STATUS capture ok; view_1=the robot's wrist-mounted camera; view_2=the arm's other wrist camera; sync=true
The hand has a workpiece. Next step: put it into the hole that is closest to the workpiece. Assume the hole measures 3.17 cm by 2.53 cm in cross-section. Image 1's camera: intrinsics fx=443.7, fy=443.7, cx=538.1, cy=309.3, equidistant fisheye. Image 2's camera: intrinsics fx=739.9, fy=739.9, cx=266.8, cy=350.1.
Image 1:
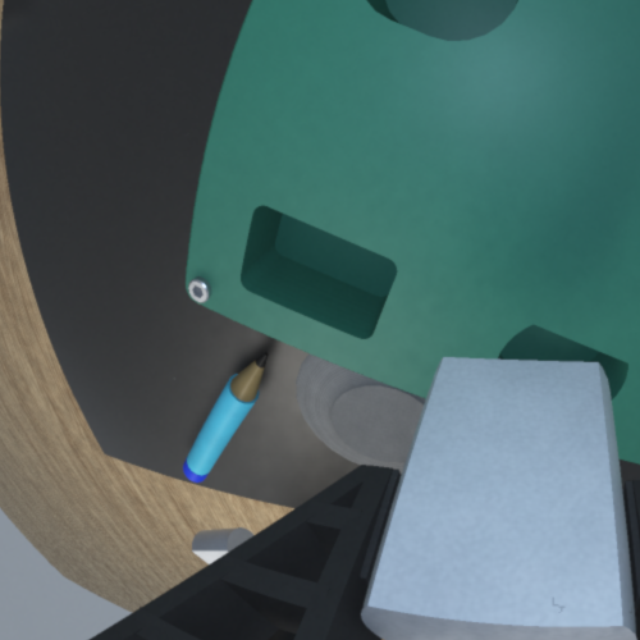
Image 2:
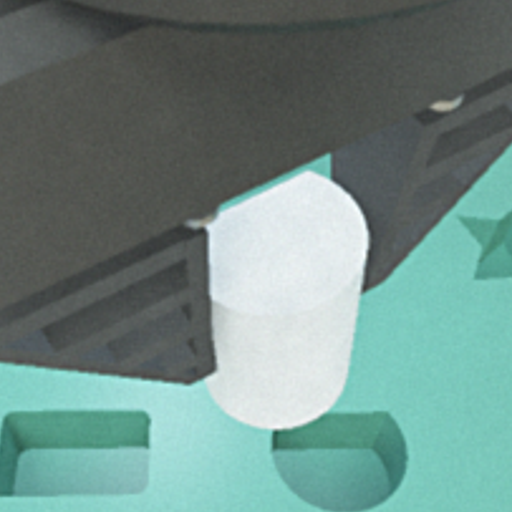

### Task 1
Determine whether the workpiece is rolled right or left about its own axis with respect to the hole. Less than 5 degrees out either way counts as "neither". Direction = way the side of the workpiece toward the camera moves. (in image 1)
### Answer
left

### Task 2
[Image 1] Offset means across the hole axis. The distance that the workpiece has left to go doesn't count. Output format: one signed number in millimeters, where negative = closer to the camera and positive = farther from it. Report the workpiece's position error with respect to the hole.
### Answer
-16.0

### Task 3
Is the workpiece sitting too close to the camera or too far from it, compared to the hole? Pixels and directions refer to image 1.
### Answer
Too close
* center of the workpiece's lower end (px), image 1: [520, 400]
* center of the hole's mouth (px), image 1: [562, 375]
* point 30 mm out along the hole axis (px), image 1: [584, 477]
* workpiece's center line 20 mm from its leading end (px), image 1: [511, 498]
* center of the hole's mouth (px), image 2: [339, 447]
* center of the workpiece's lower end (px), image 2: [275, 362]
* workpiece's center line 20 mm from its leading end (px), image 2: [274, 308]
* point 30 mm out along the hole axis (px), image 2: [364, 377]
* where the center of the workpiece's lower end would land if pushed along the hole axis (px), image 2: [265, 419]
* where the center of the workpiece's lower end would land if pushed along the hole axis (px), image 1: [513, 323]

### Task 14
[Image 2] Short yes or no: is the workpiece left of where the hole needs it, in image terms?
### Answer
Yes

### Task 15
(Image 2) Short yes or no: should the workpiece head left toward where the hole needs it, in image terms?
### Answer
No
